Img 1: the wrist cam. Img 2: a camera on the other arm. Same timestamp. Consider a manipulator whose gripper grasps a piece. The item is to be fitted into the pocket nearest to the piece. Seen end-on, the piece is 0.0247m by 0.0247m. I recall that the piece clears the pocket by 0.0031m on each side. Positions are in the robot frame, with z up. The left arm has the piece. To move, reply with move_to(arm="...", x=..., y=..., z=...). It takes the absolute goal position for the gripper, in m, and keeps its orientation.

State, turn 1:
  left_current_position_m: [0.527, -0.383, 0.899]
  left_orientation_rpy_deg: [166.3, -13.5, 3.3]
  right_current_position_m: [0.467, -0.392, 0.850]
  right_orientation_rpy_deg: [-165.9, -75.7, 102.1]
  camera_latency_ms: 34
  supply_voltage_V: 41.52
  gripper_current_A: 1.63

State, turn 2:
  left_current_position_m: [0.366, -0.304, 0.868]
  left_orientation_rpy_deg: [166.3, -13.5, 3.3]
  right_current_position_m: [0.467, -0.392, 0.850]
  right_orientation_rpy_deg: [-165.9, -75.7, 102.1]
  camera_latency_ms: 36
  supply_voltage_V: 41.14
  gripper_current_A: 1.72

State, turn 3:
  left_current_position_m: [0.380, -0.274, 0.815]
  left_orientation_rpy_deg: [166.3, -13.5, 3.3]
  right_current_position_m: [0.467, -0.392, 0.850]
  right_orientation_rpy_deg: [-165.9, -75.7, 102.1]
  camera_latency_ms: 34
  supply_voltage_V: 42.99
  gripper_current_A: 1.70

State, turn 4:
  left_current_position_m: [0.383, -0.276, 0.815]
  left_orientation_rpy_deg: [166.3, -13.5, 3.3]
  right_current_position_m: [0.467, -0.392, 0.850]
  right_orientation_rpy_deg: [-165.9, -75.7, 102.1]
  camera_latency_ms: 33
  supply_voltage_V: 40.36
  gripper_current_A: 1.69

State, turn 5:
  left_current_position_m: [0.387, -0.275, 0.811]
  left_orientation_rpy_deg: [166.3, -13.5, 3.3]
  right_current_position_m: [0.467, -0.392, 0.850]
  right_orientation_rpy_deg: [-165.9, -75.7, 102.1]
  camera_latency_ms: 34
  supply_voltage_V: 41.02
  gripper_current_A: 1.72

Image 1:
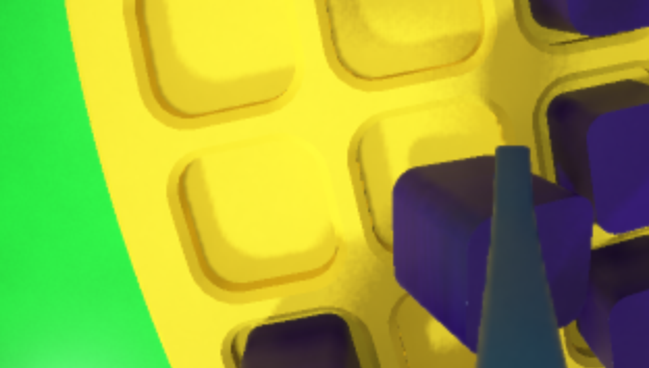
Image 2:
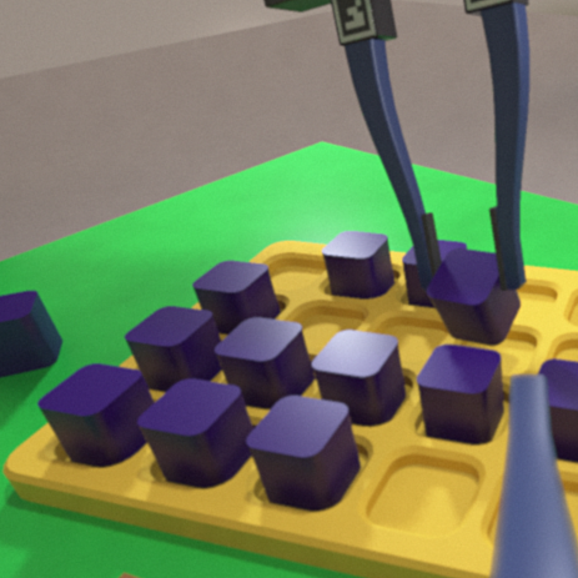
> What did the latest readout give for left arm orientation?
[166.3, -13.5, 3.3]
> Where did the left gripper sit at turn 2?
[0.366, -0.304, 0.868]
